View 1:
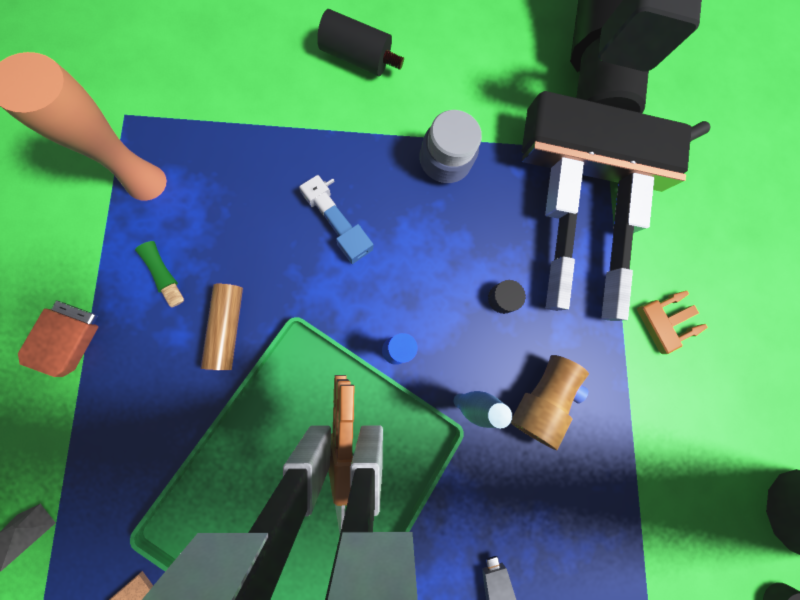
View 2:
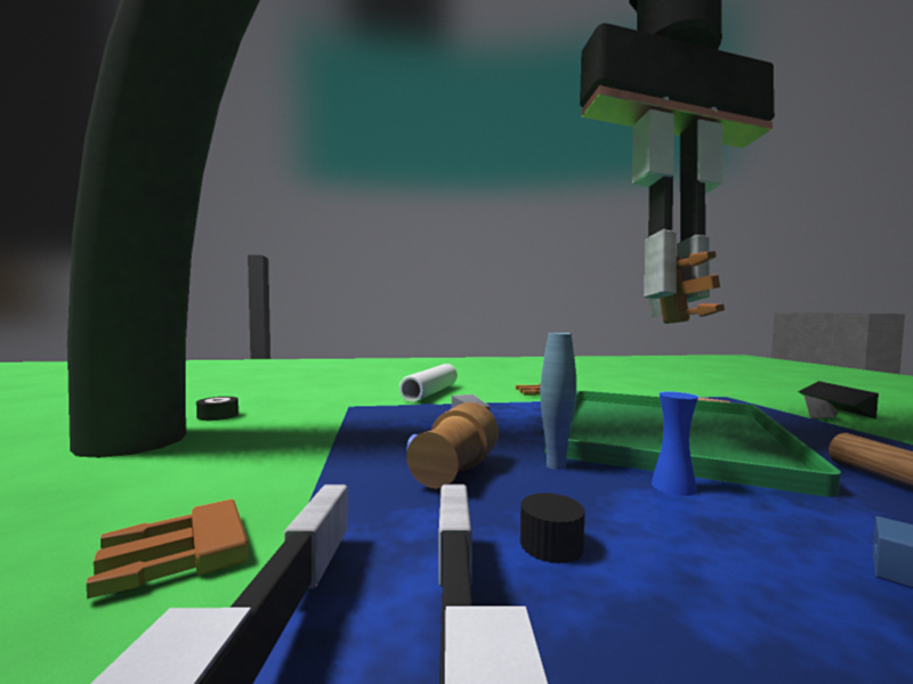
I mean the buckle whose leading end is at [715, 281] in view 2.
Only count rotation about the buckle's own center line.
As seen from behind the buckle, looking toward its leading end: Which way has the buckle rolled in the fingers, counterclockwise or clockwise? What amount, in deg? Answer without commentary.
13.5° clockwise
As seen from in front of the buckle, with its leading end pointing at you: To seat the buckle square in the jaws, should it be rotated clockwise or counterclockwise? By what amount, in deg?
13.5° clockwise
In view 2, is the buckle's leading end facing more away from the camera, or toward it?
toward
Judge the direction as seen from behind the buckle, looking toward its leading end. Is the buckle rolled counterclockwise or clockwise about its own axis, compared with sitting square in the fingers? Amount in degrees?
13.5° clockwise
